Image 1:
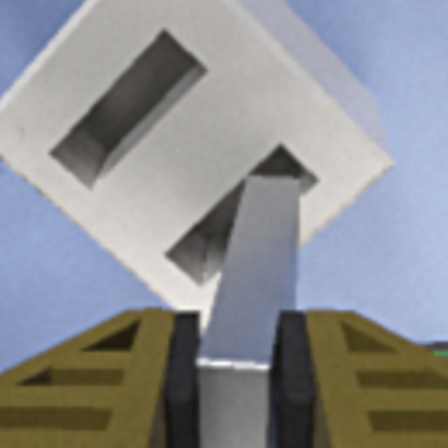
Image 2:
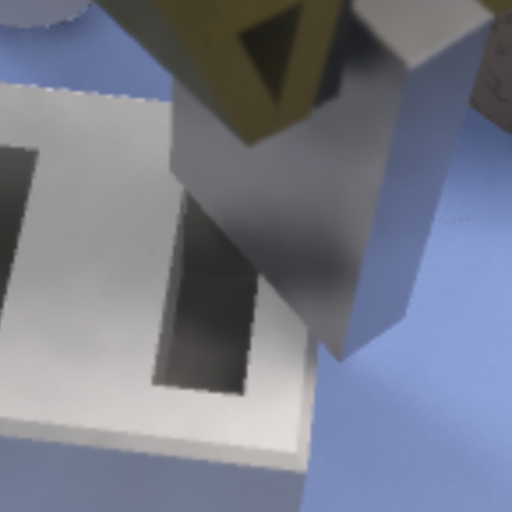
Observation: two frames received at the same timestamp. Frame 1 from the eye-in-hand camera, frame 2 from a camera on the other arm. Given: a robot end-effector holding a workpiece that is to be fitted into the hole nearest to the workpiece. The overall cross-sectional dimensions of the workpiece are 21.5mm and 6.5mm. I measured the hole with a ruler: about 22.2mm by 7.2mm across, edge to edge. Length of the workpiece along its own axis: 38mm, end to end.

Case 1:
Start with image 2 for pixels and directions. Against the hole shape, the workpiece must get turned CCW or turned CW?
CW

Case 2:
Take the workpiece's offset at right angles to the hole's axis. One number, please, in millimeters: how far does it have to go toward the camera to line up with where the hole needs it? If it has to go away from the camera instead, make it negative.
+1 mm

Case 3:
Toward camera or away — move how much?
1 mm toward the camera.

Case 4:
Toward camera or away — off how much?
1 mm away from the camera.

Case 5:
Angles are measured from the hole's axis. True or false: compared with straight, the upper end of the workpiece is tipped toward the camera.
True

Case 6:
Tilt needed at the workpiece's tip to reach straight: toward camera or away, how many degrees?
Toward, 7°

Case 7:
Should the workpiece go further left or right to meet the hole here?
left

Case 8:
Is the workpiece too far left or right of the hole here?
right

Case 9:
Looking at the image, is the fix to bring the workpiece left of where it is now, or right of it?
The fix is to bring it left.
